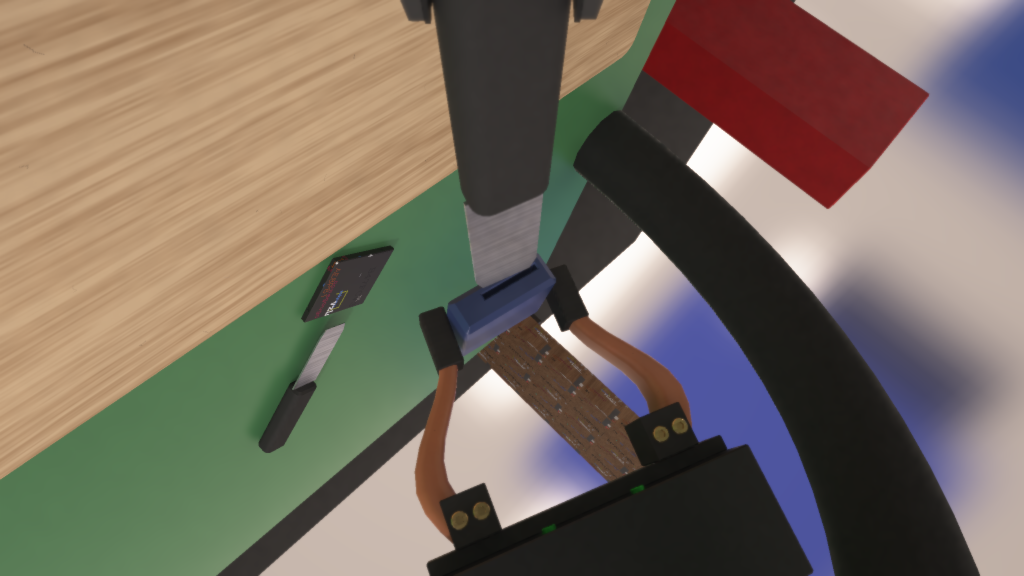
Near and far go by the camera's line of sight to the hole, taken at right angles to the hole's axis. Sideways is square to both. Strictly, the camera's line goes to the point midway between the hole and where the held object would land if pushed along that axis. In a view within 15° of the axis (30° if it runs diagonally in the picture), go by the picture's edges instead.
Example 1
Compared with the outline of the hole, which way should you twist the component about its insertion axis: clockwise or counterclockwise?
Twist it counterclockwise.
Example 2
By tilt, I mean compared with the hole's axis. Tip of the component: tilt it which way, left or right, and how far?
8° to the left
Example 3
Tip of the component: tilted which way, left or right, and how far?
8° to the right
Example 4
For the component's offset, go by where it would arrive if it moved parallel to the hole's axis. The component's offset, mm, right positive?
-2.0 mm
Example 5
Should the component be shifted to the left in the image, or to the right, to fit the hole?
It should be shifted to the right.
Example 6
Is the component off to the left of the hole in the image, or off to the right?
It's off to the left.
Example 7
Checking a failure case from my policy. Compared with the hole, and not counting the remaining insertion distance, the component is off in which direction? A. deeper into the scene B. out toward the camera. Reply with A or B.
B
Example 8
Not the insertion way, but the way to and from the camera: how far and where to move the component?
2.4 mm farther from the camera
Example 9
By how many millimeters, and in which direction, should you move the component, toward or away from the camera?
2.4 mm away from the camera
